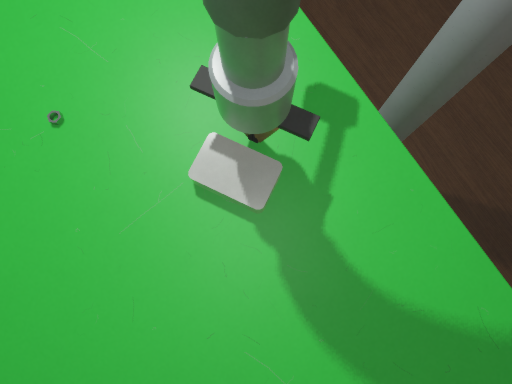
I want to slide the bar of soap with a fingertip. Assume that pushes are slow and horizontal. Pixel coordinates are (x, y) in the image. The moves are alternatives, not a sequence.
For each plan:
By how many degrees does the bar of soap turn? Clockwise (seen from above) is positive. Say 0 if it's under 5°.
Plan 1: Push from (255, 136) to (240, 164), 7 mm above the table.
0
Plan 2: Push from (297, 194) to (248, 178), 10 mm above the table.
0
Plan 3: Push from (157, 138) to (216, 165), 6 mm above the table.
0
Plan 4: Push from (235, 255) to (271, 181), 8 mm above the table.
-38
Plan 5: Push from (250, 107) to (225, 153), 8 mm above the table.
-12
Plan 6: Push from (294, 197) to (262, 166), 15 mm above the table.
-17
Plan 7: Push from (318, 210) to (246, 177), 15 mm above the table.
0
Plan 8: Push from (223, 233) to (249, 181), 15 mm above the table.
-21
